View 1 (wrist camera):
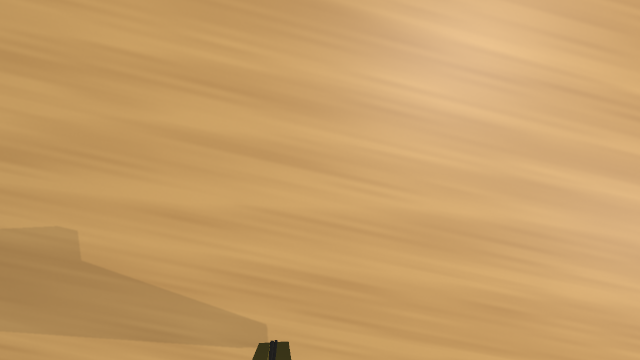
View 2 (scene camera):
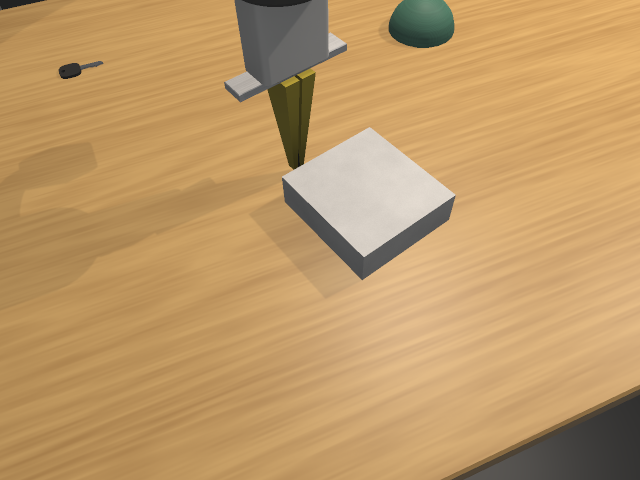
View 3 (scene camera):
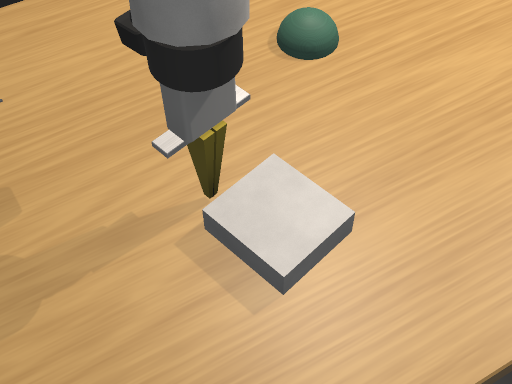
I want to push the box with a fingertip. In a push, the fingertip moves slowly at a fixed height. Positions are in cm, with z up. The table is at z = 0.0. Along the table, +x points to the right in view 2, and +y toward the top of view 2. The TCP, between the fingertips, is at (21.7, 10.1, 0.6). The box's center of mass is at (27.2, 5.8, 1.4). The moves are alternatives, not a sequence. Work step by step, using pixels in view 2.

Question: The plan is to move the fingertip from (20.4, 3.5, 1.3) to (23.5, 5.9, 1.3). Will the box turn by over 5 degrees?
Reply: Center of mass: (366, 198)
Path: (276, 225) to (317, 200)
Looking along the push, its line passes 2.3 cm left of the center of mass.
Pushing on the left turns it clockwise.
Answer: Yes

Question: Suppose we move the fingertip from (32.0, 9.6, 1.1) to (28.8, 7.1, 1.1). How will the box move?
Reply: Center of mass: (366, 198)
Path: (422, 165) to (385, 188)
Looking along the push, its line passes 0.1 cm right of the center of mass.
That leaves almost no lever to turn it.
Answer: It slides along with almost no turn.
